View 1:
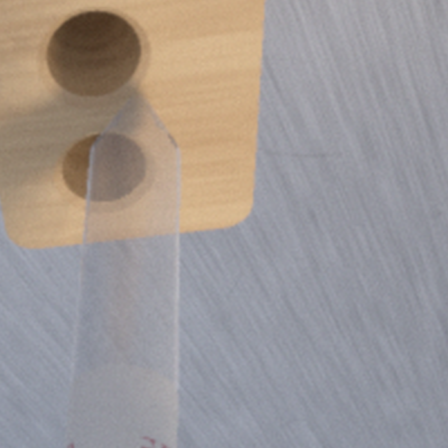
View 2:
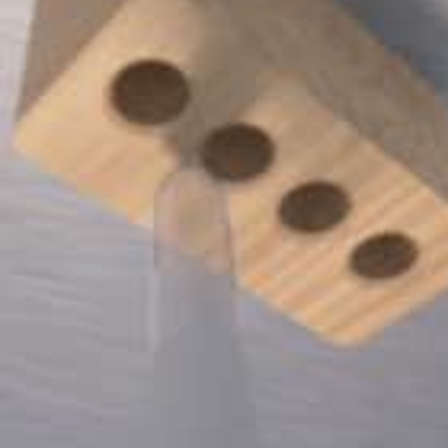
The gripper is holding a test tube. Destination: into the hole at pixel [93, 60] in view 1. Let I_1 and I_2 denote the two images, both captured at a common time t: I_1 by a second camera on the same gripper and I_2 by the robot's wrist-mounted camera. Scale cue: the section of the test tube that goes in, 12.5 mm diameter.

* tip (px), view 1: [137, 103]
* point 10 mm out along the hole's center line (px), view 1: [97, 100]
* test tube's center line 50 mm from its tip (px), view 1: [123, 393]
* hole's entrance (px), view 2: [237, 159]
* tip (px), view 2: [188, 166]
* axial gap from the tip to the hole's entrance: 2 mm
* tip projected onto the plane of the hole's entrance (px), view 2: [187, 159]
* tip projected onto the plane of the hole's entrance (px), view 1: [136, 95]
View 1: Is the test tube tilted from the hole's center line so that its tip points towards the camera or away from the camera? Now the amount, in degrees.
towards, 6 degrees
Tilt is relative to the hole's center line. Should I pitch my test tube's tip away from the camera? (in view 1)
Yes.
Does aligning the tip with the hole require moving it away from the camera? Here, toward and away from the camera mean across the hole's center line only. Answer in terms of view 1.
no
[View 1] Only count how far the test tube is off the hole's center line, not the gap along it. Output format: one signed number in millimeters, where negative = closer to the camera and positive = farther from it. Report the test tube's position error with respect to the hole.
7
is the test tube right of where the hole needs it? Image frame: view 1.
yes
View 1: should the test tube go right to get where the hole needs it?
no
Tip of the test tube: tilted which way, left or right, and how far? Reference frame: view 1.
7° to the right
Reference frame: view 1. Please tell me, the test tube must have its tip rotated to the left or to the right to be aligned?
To the left.
